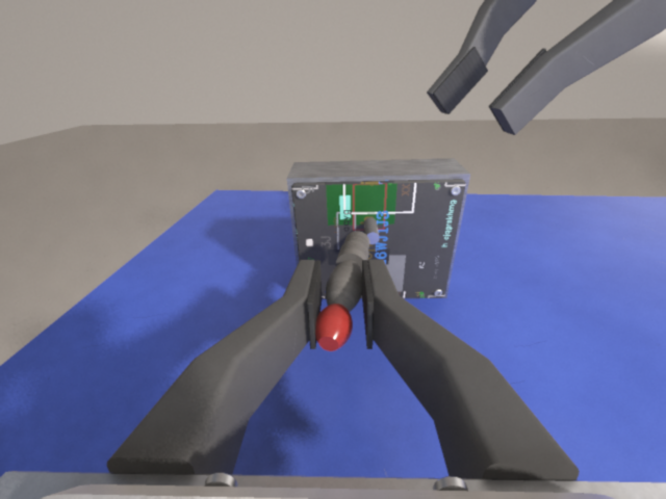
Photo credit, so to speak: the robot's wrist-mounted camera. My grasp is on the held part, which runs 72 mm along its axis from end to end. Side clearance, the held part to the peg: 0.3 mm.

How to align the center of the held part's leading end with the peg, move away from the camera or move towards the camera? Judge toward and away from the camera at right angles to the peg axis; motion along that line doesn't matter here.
away
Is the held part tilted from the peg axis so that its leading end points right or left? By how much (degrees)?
10° right
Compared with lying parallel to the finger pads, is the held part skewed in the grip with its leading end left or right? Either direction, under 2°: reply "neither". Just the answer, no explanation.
right
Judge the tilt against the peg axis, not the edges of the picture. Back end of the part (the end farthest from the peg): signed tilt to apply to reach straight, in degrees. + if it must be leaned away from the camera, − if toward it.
2°
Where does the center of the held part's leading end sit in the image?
[357, 241]
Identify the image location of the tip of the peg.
[372, 238]
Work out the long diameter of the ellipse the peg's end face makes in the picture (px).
14
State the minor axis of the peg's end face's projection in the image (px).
12
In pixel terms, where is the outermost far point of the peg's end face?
[373, 244]
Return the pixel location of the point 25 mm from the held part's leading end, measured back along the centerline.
[350, 267]
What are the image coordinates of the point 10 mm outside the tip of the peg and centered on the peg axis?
[374, 247]
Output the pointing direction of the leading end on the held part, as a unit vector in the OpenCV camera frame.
[0.20, -0.50, 0.84]
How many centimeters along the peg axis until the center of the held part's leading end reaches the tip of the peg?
0.39 cm
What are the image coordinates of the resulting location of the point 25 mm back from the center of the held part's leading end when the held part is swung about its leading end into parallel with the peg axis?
[359, 268]
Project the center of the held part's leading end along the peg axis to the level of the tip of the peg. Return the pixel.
[357, 238]
